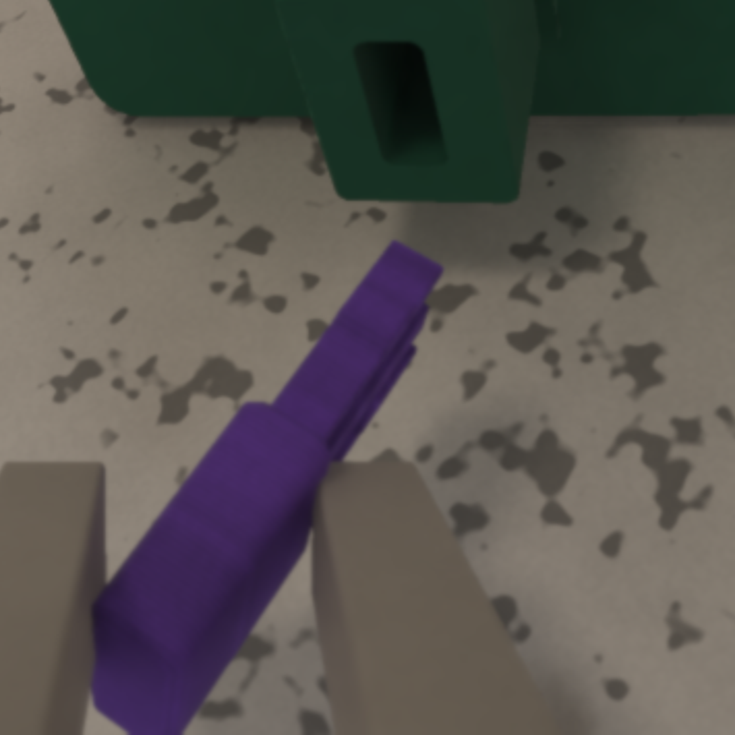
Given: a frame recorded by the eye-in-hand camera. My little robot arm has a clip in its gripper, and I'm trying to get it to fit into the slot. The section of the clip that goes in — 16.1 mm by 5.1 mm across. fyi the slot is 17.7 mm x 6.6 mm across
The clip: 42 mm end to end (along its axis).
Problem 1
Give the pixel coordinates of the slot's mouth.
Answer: [401, 106]
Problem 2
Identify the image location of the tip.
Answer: [404, 299]
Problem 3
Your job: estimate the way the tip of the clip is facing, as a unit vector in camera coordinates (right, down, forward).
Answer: [0.55, -0.63, 0.54]
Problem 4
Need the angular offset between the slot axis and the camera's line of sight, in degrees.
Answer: 49 deg
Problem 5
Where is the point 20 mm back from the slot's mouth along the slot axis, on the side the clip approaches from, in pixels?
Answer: [366, 278]
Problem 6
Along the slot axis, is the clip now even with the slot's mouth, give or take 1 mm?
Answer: No
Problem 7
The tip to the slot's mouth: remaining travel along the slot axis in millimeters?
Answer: 18.9 mm
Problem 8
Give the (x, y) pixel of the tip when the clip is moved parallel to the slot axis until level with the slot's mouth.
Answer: [433, 139]
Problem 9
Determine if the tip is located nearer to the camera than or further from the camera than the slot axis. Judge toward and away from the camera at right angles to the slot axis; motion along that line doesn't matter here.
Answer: Further
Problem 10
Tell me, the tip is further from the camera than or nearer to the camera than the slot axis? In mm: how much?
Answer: Further, 3.9 mm
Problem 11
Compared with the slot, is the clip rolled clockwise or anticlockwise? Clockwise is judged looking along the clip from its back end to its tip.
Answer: Clockwise
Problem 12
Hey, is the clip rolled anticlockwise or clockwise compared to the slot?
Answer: Clockwise
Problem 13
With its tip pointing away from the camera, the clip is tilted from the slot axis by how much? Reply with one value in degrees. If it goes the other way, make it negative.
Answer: 3
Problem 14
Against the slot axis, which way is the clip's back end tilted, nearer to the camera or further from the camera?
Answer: Nearer
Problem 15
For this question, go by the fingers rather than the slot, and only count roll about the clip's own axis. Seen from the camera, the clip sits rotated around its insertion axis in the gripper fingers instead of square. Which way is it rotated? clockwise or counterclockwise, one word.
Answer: clockwise
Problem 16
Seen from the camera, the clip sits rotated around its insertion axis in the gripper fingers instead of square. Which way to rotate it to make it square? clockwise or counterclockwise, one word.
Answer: counterclockwise
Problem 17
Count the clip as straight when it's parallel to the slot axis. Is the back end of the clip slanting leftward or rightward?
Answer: It slants leftward.
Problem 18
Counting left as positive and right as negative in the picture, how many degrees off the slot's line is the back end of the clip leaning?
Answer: 20°
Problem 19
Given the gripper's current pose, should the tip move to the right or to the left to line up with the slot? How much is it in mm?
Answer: Left, 3.6 mm
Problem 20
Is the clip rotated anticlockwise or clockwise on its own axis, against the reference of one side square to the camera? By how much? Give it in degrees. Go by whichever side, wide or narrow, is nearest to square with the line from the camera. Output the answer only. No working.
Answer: Anticlockwise, 10 deg
